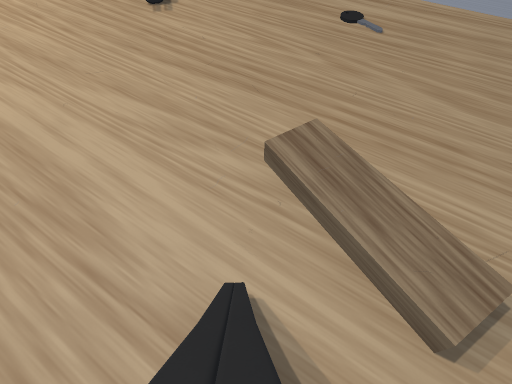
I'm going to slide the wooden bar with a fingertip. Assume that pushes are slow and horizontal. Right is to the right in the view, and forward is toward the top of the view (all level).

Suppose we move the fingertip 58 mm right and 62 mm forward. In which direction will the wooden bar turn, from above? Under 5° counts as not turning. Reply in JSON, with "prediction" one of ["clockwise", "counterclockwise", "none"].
{"prediction": "clockwise"}

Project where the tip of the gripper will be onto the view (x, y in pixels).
(339, 180)
